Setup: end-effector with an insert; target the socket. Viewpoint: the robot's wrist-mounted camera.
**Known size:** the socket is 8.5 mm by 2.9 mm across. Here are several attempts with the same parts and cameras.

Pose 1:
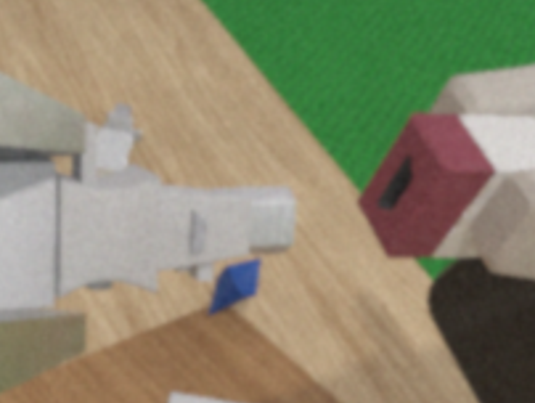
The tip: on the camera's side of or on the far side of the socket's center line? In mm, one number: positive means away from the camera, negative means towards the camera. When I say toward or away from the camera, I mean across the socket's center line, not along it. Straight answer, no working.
-2.9
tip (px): [290, 221]
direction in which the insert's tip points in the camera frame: [0.97, -0.04, 0.25]

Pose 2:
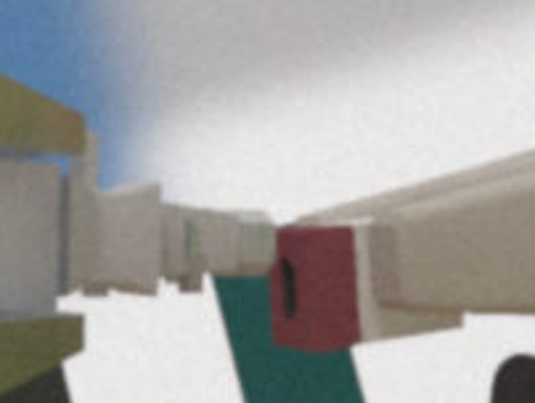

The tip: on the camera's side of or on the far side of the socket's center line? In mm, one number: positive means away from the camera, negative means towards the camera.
-8.1
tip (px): [270, 242]
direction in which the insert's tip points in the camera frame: [0.91, 0.03, 0.41]

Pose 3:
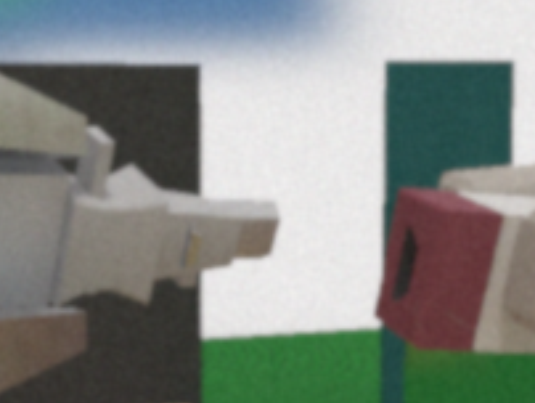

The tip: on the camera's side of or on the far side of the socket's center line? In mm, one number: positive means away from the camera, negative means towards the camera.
+11.2
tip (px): [272, 233]
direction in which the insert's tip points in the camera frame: [0.92, 0.00, 0.40]

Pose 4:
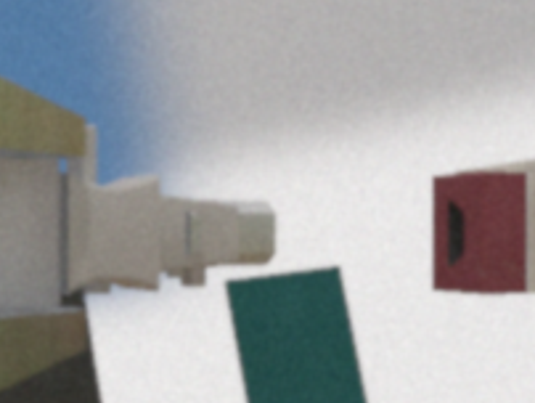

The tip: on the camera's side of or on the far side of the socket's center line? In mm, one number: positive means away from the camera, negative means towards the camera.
0.0
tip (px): [272, 233]
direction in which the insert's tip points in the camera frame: [0.92, 0.00, 0.40]

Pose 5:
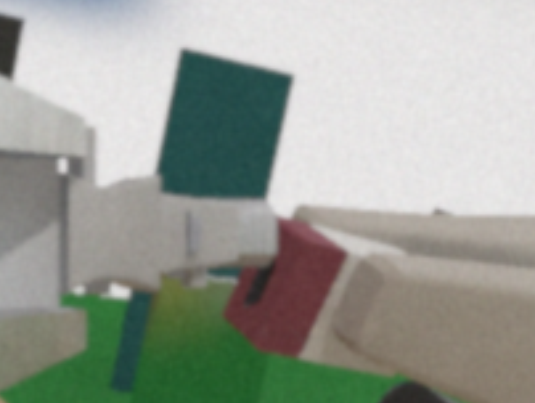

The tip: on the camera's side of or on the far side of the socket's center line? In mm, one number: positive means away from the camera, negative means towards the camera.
-8.3
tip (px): [272, 233]
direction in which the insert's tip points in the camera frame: [0.92, 0.00, 0.40]

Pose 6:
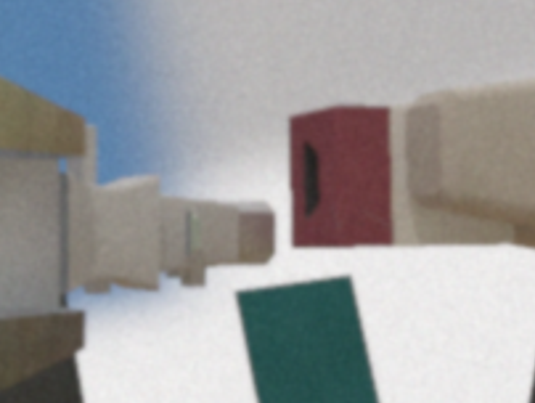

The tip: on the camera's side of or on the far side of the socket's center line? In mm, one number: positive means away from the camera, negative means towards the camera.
+6.8
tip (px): [272, 233]
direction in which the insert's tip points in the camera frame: [0.92, 0.00, 0.40]
